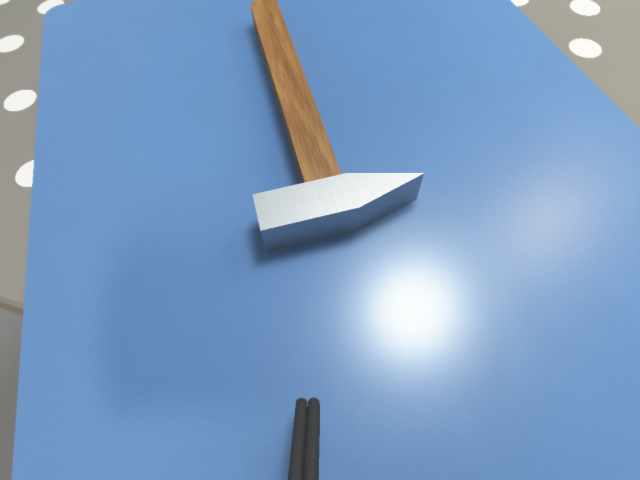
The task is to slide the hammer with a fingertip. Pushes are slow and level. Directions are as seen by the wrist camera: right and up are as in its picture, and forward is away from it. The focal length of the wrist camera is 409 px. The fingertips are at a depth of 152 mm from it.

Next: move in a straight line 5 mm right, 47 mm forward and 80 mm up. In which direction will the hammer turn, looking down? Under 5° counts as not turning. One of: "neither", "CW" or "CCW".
neither

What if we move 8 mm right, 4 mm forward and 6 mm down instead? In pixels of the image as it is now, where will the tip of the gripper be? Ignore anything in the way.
(330, 417)

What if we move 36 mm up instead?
(308, 309)
